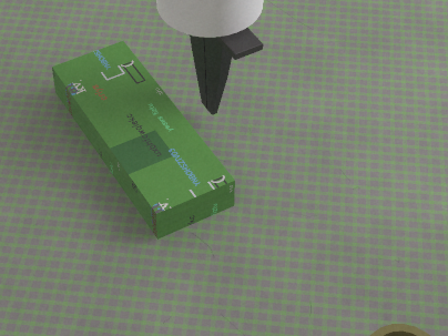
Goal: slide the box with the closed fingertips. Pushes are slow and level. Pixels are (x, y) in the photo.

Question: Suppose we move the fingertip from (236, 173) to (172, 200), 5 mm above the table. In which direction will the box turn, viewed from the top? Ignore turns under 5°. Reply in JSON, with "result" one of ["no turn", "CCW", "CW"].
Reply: {"result": "CW"}
